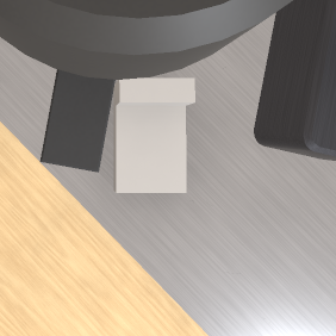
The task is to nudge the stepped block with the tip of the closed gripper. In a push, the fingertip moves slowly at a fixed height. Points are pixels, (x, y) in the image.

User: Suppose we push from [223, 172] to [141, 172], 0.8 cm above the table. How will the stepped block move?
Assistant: It slides, and turns clockwise by about 40° (seen from above).
